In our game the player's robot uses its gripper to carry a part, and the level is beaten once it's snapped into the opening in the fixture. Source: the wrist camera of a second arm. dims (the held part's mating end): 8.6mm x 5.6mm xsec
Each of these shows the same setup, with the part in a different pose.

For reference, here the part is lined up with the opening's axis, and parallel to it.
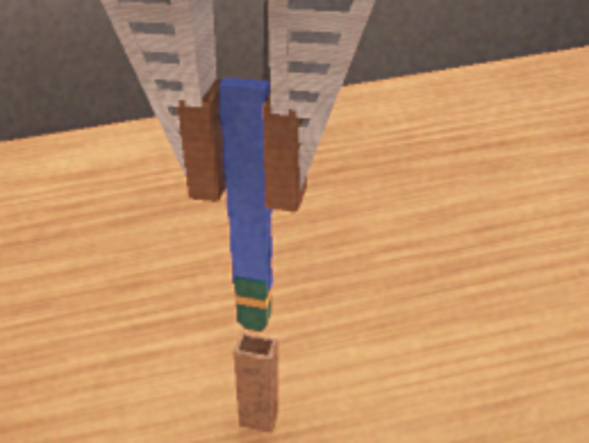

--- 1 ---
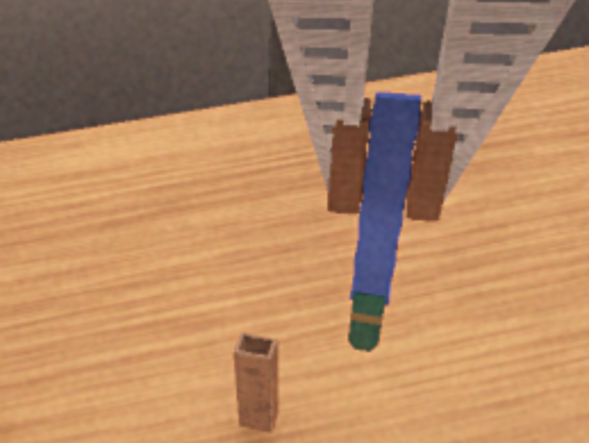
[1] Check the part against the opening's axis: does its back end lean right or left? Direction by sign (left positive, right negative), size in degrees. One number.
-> -1
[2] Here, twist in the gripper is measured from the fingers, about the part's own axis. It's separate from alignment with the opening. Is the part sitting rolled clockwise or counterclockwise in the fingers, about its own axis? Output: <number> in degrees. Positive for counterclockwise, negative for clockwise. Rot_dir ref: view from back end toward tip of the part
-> -4
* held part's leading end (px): [362, 347]
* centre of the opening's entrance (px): [255, 345]
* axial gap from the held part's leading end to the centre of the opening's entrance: 0.5 mm

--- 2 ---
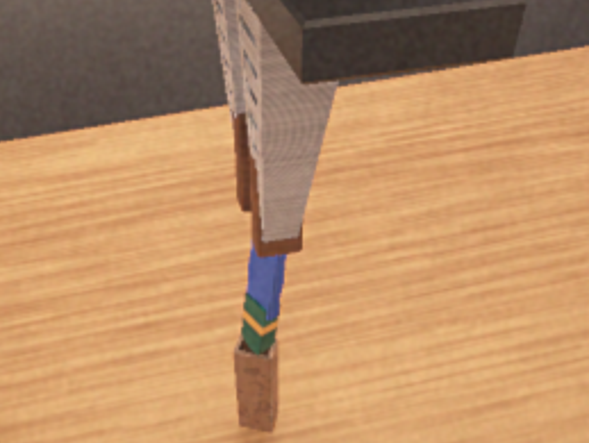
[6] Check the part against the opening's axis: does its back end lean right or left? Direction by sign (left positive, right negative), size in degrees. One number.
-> -6
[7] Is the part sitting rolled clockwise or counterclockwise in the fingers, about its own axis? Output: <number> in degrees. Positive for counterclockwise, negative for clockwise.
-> 27
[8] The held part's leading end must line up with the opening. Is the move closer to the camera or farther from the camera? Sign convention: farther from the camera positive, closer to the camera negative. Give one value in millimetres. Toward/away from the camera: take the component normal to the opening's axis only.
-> 1.4
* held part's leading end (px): [256, 348]
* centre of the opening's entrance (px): [255, 345]
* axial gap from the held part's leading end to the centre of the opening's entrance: 0.4 mm

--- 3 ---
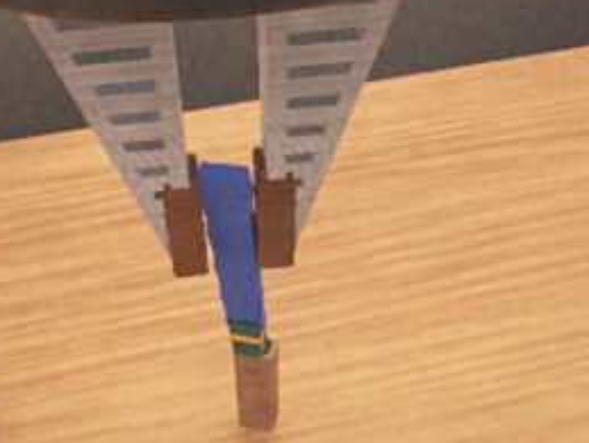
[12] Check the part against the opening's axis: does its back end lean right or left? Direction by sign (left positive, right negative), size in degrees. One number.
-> 3
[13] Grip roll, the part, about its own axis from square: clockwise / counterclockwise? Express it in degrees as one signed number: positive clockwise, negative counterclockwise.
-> 19
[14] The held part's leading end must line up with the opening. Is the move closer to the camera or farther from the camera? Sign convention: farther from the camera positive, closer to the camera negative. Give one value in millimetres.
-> 4.0
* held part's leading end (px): [251, 353]
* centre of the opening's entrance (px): [255, 345]
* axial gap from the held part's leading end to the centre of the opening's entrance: 1.3 mm

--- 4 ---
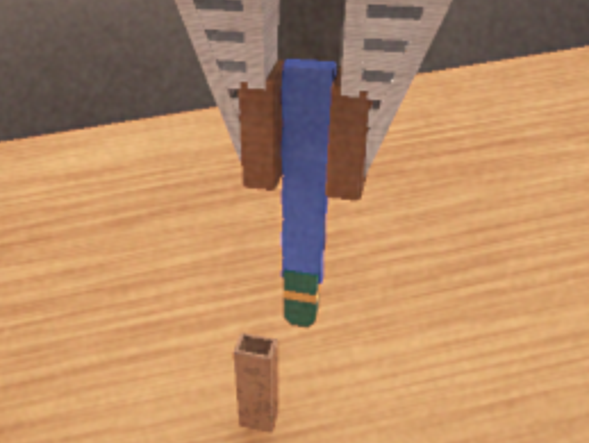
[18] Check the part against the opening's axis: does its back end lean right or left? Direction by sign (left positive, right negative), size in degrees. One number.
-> 0
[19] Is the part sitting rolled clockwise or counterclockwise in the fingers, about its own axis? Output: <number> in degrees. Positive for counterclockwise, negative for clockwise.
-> 0
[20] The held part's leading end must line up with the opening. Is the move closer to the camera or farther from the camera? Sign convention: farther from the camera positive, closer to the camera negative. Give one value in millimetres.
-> 2.9
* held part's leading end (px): [301, 323]
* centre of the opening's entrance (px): [255, 345]
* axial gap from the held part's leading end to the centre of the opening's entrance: 12.6 mm

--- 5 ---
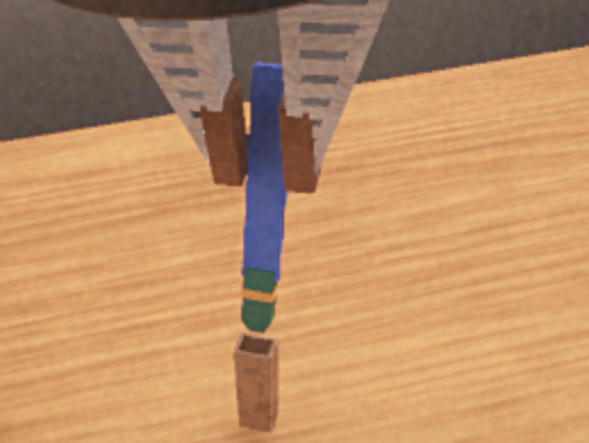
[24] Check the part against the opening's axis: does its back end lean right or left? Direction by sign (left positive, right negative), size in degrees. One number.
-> -5
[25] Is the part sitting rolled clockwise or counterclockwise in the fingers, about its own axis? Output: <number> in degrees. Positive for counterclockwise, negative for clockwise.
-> -1
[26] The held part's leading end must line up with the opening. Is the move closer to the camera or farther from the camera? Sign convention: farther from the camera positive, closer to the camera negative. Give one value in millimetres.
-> -1.7
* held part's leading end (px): [257, 329]
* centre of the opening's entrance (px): [255, 345]
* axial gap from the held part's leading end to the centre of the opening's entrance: 5.0 mm
